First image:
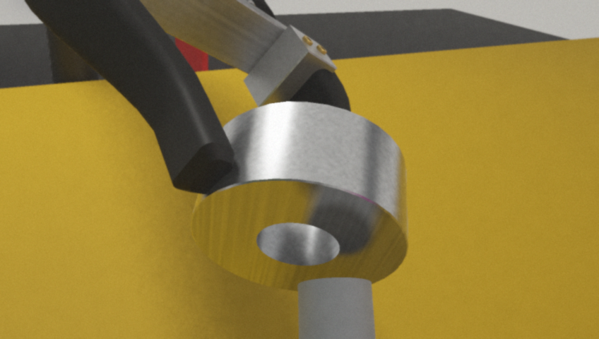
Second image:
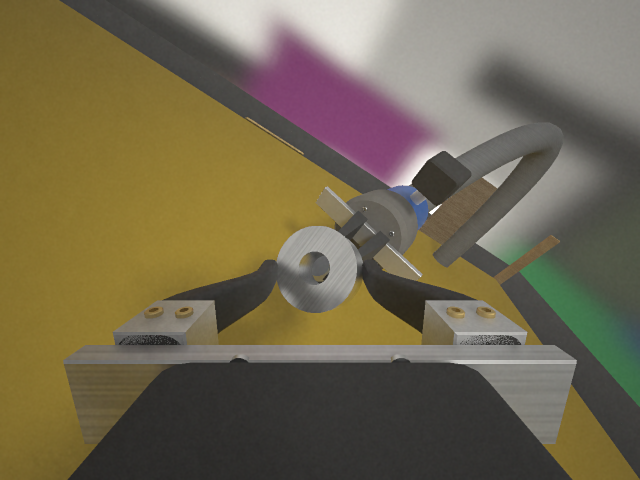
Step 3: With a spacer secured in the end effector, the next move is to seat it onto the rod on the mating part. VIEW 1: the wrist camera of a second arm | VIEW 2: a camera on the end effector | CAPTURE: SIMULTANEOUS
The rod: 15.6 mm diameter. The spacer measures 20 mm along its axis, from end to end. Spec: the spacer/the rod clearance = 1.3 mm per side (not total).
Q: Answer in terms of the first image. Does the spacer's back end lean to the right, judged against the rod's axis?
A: Yes

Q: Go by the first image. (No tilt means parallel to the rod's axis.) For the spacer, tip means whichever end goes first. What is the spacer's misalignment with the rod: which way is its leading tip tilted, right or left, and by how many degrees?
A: Left, 7 degrees

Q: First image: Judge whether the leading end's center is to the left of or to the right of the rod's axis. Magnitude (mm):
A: 7.6 mm left

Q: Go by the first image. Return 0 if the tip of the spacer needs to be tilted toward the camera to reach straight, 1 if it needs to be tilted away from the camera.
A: 1

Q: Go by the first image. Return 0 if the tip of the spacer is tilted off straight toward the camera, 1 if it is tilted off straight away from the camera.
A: 0
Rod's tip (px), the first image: (334, 284)
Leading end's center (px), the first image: (297, 245)
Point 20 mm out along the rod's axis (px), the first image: (330, 195)
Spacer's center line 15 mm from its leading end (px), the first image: (304, 189)
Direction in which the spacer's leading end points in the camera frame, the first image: [-0.11, 0.78, -0.62]
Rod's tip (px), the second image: (317, 264)
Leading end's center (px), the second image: (325, 270)
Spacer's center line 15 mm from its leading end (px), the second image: (317, 268)
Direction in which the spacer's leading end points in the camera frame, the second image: [0.34, 0.17, 0.93]
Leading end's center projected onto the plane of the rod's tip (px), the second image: (326, 272)
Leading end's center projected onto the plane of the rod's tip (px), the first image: (298, 284)

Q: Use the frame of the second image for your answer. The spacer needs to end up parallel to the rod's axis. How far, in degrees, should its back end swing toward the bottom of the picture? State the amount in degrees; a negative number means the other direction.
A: -4
